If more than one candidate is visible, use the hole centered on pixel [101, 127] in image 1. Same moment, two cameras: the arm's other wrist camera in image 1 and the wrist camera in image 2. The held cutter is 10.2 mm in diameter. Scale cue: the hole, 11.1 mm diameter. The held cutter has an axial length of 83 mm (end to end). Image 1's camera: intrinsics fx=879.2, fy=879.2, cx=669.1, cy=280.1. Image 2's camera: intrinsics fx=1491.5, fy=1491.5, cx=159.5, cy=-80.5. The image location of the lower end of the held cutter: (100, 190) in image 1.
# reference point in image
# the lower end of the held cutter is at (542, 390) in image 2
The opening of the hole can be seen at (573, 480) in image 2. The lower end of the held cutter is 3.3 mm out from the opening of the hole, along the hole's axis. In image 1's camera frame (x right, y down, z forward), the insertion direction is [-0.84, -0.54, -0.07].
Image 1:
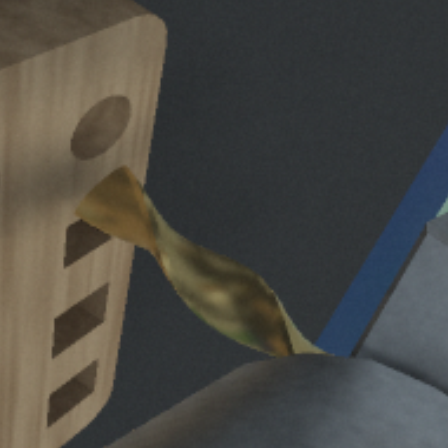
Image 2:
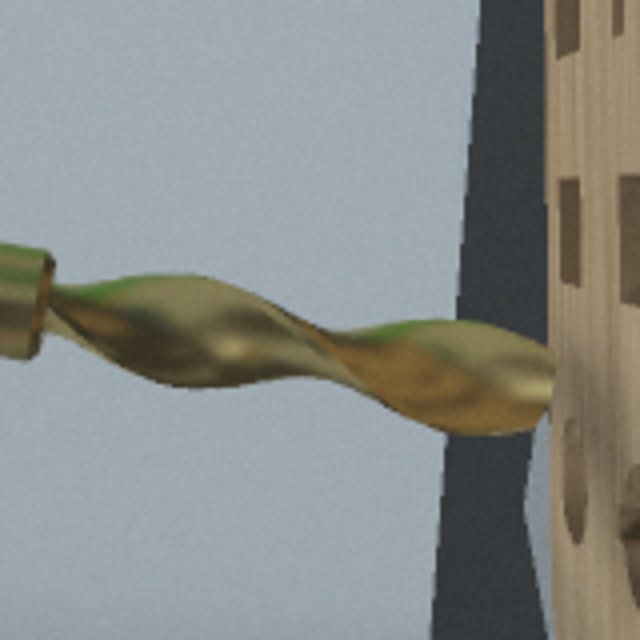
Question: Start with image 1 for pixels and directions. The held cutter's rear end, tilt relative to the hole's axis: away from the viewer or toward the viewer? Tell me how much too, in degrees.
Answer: Away, 3°
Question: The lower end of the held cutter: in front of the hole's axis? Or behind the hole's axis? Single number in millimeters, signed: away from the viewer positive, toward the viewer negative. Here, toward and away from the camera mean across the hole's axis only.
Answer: 4.2
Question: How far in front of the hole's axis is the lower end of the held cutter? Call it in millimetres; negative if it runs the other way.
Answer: -4.2
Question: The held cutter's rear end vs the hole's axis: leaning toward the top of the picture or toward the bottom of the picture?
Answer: Down
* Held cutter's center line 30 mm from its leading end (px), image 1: (260, 322)
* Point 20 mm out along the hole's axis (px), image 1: (222, 203)
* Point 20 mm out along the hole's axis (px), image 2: (354, 470)
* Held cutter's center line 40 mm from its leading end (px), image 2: (108, 317)
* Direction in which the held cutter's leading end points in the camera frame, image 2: [0.99, 0.16, -0.02]
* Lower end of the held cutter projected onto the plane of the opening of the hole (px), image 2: (579, 392)
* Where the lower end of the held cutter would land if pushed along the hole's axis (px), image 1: (80, 177)
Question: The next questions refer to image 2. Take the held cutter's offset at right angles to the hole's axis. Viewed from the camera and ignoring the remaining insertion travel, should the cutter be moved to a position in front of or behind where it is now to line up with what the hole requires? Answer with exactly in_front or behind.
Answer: behind
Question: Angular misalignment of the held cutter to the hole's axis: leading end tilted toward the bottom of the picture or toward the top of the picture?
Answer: Down
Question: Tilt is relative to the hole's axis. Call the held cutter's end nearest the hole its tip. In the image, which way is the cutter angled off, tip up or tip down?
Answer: Tip down
